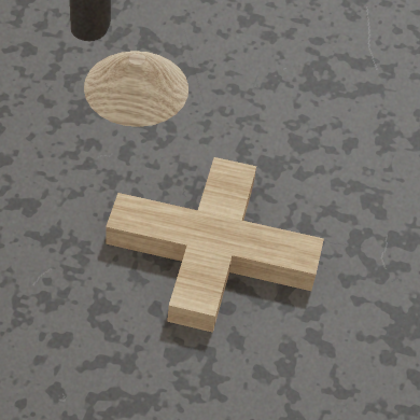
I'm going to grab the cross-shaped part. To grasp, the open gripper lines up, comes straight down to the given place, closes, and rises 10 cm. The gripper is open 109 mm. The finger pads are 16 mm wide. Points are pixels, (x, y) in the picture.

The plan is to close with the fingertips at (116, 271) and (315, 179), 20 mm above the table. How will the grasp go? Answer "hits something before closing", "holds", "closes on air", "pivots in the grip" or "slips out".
closes on air
